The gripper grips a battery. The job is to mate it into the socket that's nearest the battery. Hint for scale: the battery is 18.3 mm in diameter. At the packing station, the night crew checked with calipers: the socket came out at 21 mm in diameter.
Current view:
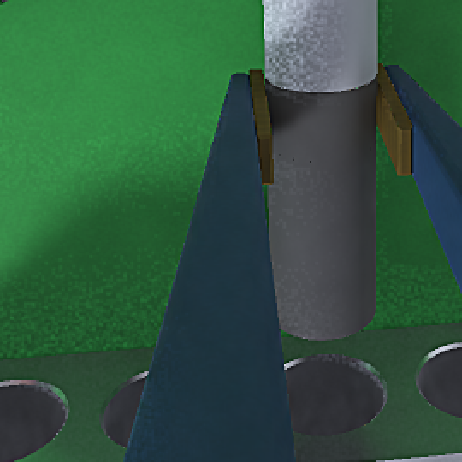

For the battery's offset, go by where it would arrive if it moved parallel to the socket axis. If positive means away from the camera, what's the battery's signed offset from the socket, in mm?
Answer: +2.2 mm
